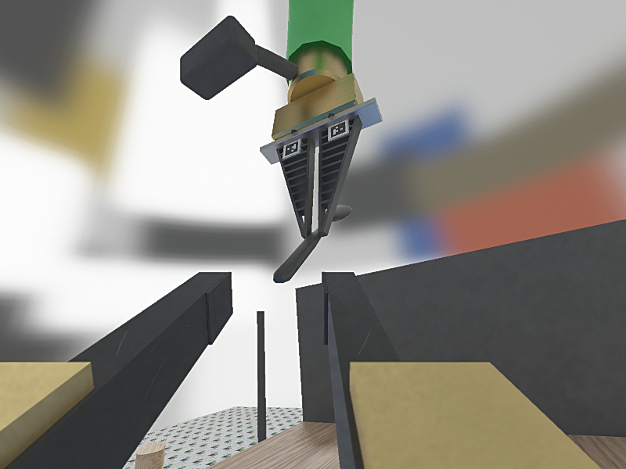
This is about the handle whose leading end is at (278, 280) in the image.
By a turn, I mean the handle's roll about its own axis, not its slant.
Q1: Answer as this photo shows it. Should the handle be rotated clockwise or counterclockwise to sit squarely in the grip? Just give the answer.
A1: Counterclockwise
